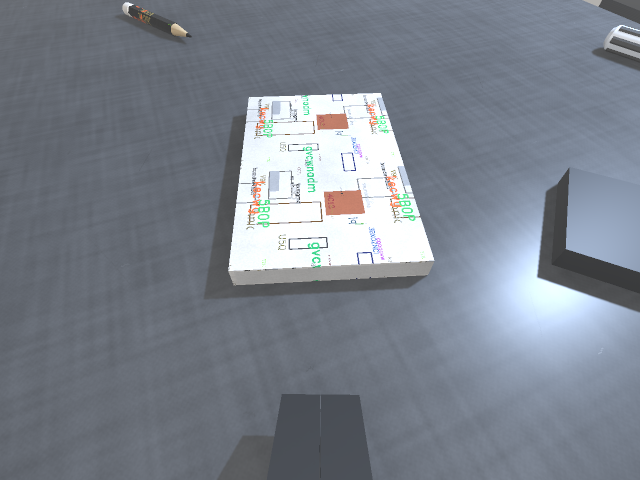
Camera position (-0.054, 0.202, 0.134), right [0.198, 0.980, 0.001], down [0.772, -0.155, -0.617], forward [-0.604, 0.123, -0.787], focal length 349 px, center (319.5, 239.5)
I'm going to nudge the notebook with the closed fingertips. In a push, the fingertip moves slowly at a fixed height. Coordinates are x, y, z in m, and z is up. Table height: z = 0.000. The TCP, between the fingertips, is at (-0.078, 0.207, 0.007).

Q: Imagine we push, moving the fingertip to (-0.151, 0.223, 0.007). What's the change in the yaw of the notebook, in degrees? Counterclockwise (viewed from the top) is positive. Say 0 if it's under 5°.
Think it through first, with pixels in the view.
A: The push goes from (320, 418) to (321, 238).
In the view, it goes mostly up.
The center of mass is at (321, 169).
The push's line passes through the center of mass.
Pushing up, through the center of mass, slides it with almost no turn.
Answer: 0

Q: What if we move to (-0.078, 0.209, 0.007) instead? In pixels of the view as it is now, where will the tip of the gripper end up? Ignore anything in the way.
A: (326, 417)
